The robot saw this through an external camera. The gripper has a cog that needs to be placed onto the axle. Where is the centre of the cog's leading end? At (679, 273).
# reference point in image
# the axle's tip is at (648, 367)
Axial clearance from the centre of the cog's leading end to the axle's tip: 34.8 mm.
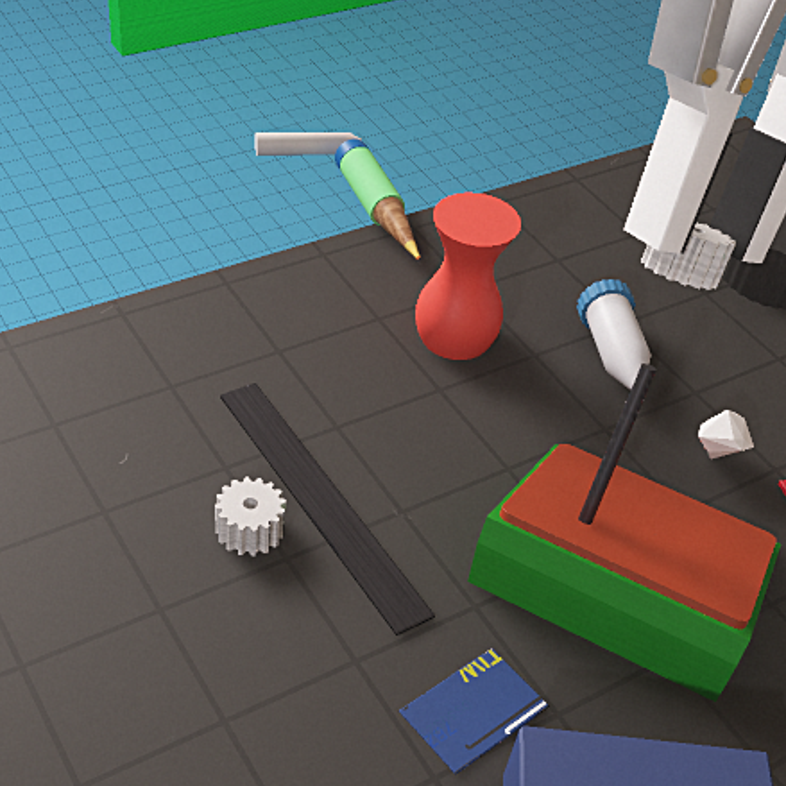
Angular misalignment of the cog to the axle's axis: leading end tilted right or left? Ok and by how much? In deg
0°
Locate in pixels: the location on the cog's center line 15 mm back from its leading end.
(696, 231)
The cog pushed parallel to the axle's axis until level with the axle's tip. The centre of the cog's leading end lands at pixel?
(641, 365)
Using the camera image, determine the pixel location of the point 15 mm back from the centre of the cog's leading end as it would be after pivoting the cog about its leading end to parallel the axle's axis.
(696, 231)
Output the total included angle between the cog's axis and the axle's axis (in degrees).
0°
